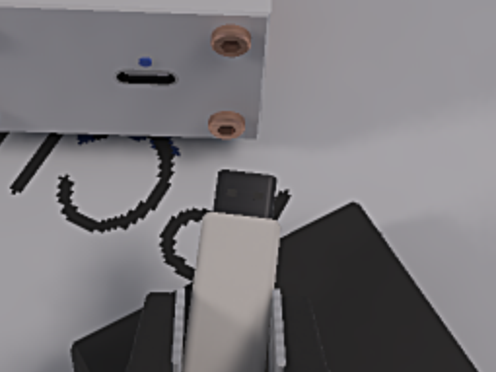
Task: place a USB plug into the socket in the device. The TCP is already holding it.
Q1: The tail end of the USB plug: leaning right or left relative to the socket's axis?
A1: Left
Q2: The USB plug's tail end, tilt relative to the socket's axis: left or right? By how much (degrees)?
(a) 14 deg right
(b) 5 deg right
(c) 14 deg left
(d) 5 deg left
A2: d
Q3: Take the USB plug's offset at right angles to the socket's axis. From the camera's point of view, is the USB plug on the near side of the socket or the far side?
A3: The near side.
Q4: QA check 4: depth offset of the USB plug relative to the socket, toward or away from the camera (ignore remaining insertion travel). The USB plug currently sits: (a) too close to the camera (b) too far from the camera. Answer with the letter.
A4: a
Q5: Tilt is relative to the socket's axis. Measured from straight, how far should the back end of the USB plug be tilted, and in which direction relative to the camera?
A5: 12°, toward the camera
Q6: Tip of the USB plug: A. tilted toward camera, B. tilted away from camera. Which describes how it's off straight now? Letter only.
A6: A
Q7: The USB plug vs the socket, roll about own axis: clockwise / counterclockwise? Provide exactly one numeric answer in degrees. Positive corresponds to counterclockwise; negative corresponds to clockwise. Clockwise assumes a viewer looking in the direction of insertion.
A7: 0
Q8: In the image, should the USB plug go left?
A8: Yes
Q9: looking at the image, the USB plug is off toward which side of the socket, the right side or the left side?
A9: the right side
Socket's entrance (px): (146, 77)
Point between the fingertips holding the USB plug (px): (227, 321)
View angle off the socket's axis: 55 deg
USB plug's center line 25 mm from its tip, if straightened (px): (245, 342)
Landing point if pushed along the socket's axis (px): (249, 56)
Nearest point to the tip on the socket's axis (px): (137, 194)
